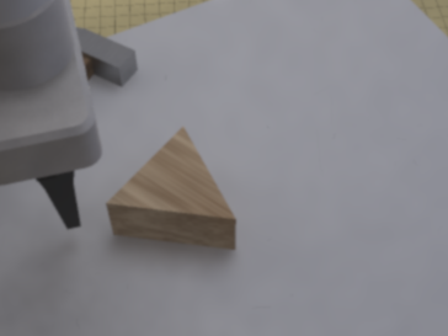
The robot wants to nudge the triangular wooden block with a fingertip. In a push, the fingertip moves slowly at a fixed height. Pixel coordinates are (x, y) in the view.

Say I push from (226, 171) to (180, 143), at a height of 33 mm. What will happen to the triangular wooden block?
It slides, and turns counterclockwise by about 15° (seen from above).
